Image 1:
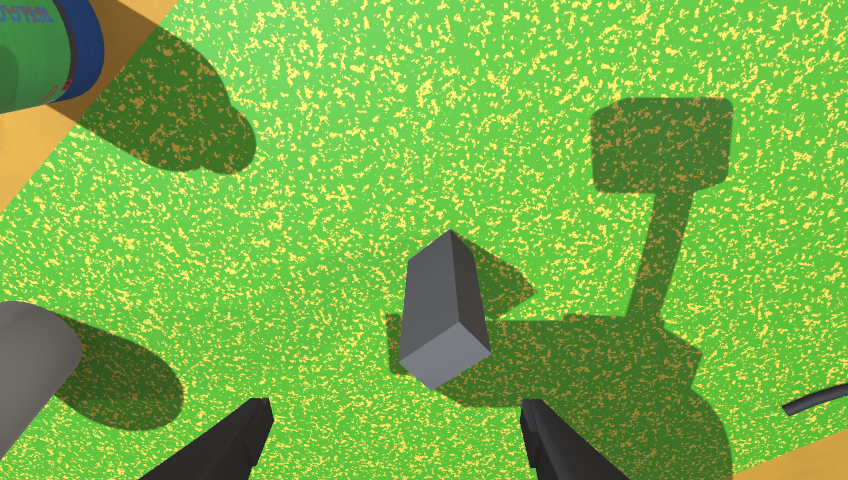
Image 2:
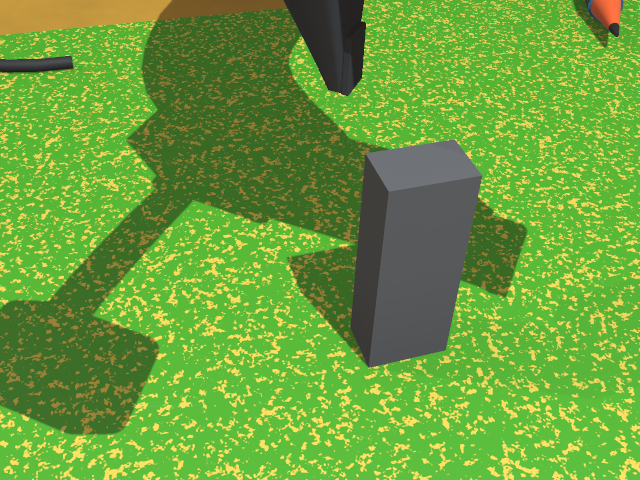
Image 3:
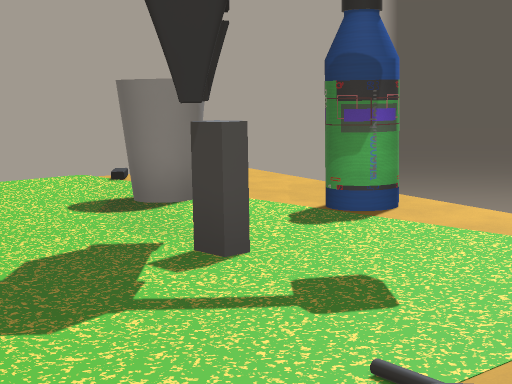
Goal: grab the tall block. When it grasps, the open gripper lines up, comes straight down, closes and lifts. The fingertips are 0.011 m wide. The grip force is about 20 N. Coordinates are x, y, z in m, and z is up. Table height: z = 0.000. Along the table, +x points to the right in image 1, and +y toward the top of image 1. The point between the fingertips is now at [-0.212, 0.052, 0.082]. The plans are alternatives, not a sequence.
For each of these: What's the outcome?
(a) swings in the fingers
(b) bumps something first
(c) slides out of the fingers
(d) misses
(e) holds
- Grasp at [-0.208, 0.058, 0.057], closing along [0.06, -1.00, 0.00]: c
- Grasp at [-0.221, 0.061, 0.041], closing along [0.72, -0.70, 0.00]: c
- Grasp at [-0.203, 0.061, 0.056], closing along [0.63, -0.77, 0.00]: e
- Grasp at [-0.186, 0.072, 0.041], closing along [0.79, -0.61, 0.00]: e
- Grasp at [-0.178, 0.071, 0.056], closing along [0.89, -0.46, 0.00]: c
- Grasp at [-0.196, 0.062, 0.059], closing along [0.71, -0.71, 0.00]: e
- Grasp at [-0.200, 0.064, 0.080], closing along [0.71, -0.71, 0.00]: d
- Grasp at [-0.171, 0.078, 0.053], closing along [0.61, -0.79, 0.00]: d
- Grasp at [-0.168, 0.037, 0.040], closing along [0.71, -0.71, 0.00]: b
